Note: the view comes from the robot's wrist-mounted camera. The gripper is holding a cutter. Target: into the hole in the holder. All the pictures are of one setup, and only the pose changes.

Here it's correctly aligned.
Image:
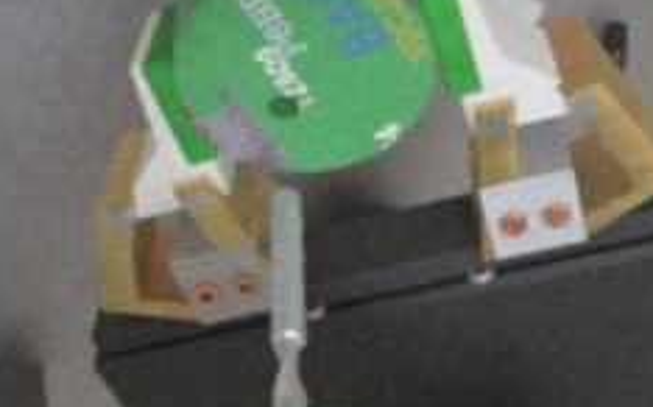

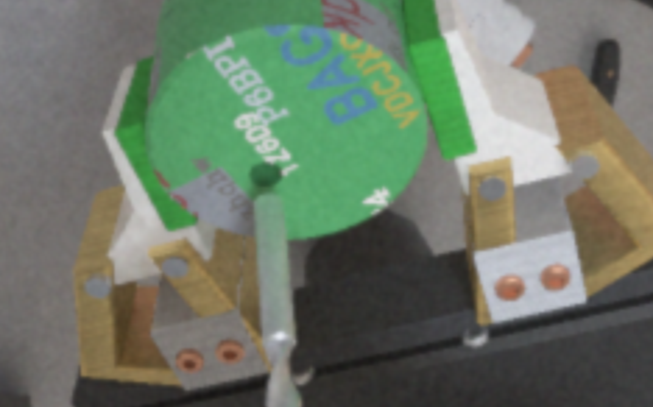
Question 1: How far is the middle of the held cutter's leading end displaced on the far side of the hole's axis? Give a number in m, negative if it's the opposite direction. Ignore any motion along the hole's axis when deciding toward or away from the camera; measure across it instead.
0.0000
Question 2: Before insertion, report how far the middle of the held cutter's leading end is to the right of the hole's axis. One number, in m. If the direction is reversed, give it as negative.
0.0002
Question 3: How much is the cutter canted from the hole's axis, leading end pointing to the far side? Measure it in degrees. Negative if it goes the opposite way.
0.9
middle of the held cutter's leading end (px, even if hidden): (268, 202)
